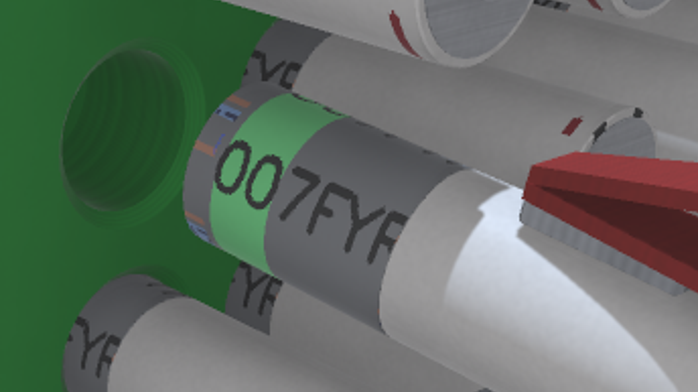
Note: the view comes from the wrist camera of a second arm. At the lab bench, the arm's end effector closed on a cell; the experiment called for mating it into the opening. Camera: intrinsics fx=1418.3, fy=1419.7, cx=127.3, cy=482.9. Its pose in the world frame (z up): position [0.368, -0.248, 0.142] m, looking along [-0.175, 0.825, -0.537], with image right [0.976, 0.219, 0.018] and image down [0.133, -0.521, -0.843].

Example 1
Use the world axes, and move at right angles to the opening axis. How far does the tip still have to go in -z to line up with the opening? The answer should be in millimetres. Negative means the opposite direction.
0.0
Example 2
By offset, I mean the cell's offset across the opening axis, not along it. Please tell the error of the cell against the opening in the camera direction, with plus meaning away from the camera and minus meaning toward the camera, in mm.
+2.9 mm
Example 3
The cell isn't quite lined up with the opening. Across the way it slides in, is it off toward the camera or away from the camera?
away
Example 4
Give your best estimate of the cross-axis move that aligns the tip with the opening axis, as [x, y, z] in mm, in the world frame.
[-1.9, -2.6, 0.0]
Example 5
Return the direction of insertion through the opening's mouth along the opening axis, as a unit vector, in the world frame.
[-0.80, 0.60, 0.00]
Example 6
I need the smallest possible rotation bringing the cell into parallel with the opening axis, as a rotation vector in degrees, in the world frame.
[-4, -5, -5]
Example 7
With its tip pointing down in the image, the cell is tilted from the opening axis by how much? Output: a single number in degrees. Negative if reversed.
-3
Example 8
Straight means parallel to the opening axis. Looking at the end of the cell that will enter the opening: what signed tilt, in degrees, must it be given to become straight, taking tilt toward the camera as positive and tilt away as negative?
-7°
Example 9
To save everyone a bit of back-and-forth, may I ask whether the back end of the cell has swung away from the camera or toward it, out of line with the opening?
Away
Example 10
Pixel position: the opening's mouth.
x=135, y=136
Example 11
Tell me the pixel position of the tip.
x=237, y=162
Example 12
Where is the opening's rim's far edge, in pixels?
x=187, y=156
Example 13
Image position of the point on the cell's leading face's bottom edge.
x=203, y=239
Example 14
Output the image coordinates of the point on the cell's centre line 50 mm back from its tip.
x=646, y=356
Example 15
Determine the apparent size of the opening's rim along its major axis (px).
168 px
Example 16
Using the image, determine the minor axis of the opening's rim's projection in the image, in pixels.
116 px
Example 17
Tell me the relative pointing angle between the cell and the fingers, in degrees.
5 deg
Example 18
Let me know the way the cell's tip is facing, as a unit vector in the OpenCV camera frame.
[-0.71, -0.47, 0.53]
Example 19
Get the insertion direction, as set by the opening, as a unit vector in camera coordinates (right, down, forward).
[-0.65, -0.42, 0.63]
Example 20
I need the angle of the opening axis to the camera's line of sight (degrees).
45 deg
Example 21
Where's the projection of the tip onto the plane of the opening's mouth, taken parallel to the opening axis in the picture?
x=156, y=130
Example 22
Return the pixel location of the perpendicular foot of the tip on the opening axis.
x=215, y=168
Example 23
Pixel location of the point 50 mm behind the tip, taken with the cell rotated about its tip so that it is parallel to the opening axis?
x=637, y=319
